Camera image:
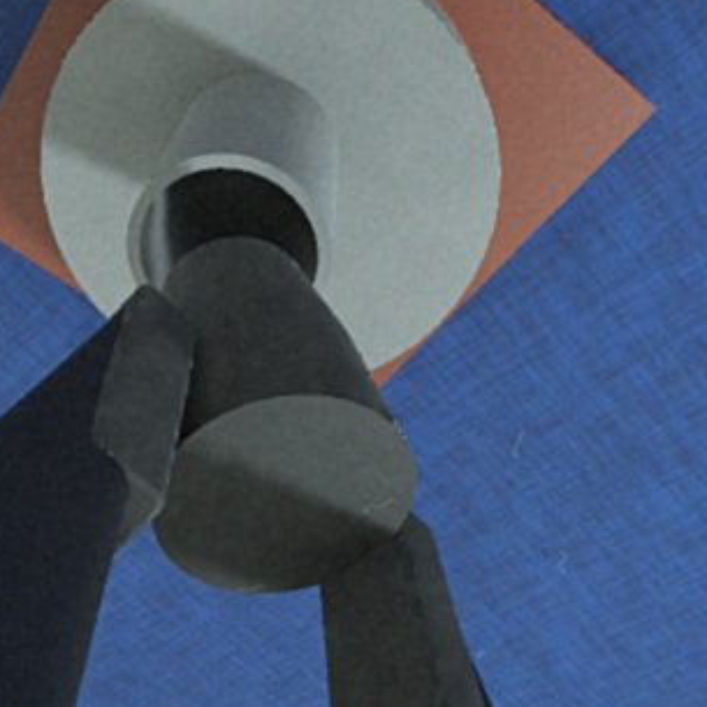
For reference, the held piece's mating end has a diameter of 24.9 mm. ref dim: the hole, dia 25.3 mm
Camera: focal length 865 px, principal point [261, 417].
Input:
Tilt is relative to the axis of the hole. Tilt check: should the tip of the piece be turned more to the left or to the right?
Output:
right

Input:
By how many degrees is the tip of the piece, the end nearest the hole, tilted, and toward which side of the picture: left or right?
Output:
15° to the left

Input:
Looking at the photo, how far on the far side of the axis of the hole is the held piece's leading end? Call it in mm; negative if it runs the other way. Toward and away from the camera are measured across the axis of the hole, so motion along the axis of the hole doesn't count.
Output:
2

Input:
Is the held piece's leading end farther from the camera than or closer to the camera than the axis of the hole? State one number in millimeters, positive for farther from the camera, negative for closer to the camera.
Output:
2
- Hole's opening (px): [228, 255]
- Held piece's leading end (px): [233, 305]
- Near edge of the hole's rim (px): [251, 171]
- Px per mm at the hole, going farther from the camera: 6.5
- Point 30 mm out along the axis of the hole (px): [193, 371]
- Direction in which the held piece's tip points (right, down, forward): [-0.16, -0.61, 0.78]
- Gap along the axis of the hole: 10 mm
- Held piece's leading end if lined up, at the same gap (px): [218, 288]
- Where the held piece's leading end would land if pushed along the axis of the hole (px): [242, 272]
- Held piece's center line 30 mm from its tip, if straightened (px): [198, 443]
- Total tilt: 15°
